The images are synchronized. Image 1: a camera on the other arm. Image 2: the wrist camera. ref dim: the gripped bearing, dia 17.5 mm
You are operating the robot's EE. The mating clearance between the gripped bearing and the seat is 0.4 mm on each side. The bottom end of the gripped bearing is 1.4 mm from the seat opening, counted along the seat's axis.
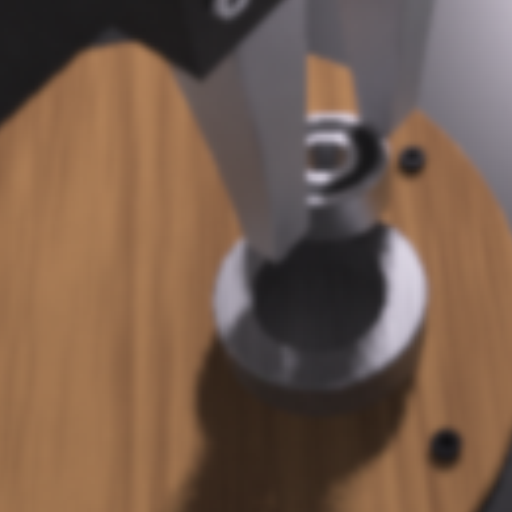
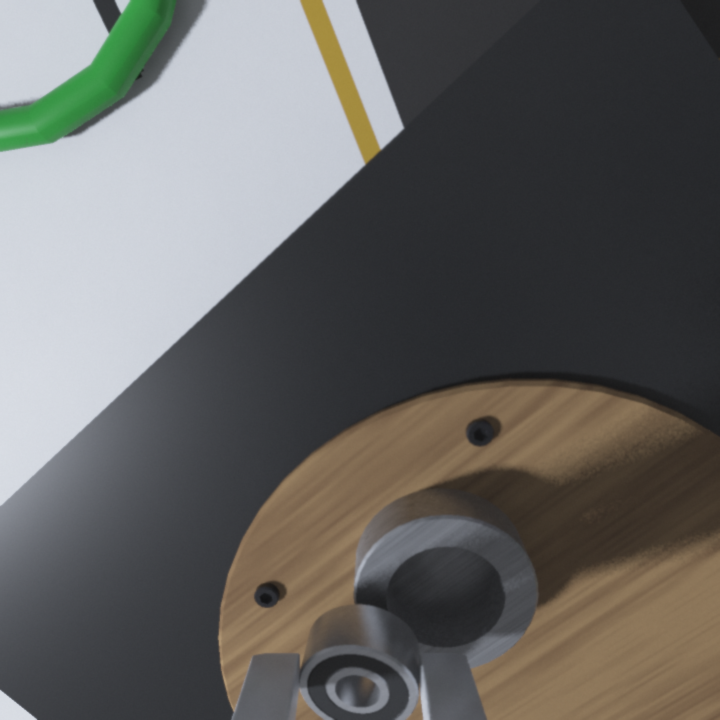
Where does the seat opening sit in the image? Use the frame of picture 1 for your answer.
(319, 292)
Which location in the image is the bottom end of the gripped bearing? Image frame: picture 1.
(329, 193)
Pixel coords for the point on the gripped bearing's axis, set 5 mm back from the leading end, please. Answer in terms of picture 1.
(325, 168)
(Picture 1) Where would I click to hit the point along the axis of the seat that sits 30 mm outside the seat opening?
(298, 155)
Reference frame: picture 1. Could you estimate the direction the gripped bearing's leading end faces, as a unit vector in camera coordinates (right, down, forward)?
[0.05, 0.66, 0.75]
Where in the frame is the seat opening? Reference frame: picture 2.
(445, 598)
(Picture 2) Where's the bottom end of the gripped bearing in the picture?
(363, 647)
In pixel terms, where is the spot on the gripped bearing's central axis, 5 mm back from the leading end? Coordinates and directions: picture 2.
(359, 676)
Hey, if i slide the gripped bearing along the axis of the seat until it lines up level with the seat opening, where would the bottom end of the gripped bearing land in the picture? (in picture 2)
(363, 640)
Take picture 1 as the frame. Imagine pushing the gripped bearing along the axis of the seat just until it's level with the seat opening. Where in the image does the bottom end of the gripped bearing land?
(330, 199)
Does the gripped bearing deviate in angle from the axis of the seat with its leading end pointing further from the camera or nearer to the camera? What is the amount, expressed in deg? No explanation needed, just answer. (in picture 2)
6° nearer
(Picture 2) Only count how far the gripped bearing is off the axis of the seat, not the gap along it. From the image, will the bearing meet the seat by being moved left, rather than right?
No
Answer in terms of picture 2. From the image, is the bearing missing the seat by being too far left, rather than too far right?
Yes
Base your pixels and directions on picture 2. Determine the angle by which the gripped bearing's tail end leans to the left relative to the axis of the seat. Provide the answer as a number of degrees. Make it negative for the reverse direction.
5
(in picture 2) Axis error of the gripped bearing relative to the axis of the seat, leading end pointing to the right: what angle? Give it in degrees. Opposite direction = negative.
5
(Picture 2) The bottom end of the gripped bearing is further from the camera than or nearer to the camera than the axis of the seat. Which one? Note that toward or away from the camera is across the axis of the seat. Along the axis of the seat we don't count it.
further
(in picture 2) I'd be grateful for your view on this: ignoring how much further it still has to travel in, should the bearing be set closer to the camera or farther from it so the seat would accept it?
closer
